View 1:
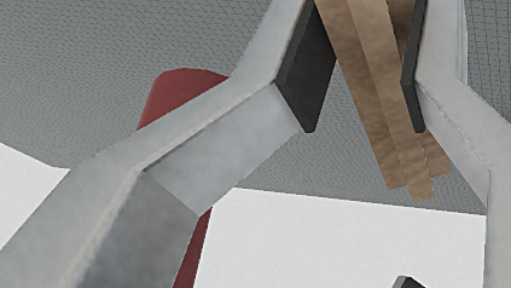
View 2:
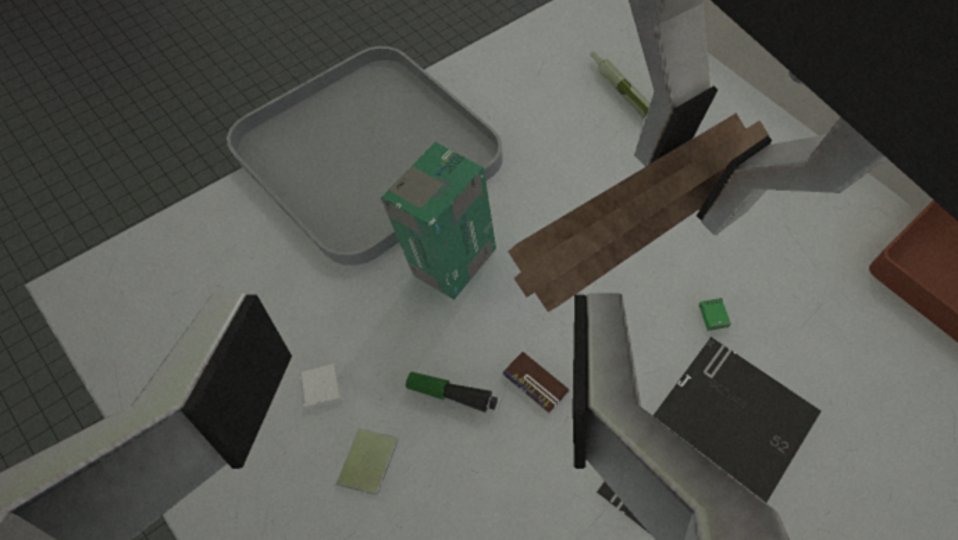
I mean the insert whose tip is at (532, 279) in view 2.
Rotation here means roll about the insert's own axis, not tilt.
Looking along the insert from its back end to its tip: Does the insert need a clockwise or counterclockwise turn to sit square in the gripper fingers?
clockwise
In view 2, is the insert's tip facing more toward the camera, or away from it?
toward
